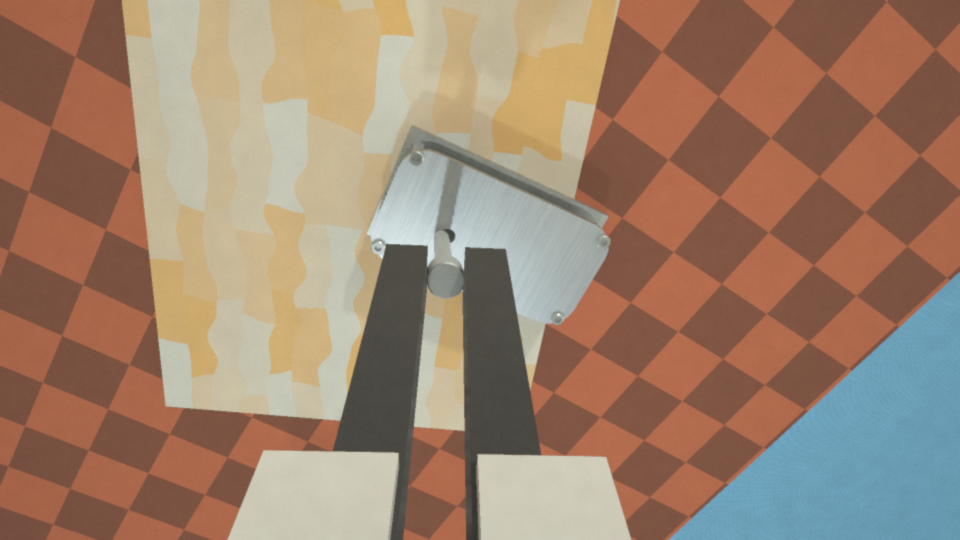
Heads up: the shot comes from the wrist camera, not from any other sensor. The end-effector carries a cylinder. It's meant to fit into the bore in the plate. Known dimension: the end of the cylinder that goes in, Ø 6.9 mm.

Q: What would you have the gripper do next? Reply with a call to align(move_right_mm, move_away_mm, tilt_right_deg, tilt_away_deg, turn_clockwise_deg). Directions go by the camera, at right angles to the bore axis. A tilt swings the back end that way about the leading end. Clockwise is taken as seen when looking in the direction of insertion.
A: align(2.9, -0.2, -2, 10, 0)
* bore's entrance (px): (447, 236)
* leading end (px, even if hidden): (441, 237)
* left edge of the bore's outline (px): (439, 236)
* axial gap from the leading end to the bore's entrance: 1.6 mm
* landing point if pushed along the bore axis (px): (441, 236)
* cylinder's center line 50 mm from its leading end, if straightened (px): (439, 287)
